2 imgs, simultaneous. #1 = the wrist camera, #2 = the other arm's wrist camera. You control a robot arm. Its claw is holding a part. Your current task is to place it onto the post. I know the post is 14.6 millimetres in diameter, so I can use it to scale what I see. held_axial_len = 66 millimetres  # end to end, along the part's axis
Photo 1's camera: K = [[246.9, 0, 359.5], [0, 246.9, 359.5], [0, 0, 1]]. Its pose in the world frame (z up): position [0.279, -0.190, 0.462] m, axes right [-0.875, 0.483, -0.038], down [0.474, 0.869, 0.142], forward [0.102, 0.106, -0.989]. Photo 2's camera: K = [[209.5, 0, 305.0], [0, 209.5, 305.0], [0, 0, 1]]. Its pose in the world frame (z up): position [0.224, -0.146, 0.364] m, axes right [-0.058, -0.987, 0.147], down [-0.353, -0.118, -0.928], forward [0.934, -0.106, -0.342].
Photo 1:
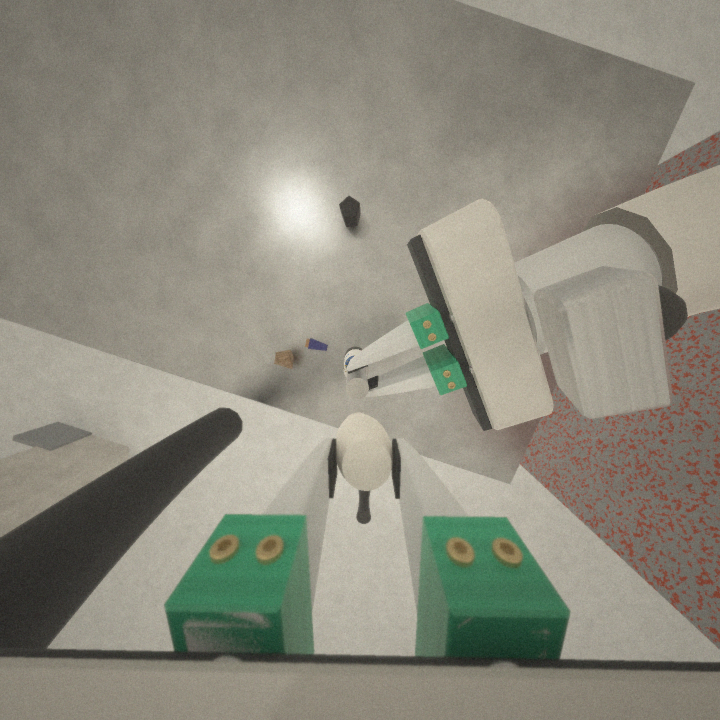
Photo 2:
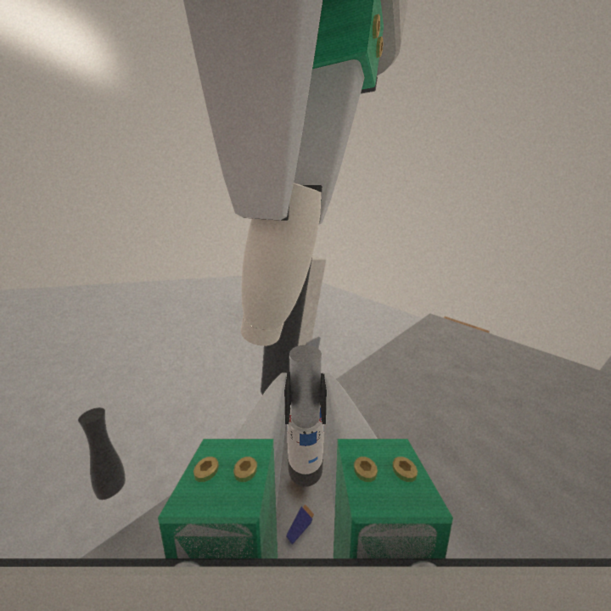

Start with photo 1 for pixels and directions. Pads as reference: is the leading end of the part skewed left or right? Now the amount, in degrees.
4° left

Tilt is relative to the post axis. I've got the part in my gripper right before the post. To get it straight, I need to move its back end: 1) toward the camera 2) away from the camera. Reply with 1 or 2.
2

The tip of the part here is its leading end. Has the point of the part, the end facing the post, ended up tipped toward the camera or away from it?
Away from it

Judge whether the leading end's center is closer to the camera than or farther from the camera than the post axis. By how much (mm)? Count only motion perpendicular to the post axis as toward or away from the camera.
24.3 mm farther

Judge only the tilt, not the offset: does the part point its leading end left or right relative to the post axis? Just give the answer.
left

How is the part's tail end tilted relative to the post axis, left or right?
right
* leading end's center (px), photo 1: [357, 427]
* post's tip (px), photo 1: [357, 388]
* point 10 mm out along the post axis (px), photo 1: [357, 395]
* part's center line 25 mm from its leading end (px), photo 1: [360, 437]
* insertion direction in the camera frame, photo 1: [-0.03, -0.27, 0.96]
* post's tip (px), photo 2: [305, 353]
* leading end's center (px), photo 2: [260, 332]
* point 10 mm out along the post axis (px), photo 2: [305, 333]
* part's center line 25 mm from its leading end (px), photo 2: [270, 288]
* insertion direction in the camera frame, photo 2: [0.00, 0.94, 0.35]
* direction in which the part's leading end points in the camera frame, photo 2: [-0.28, 0.82, 0.49]
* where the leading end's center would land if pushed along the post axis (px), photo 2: [261, 341]
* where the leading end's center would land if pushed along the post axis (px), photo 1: [357, 423]
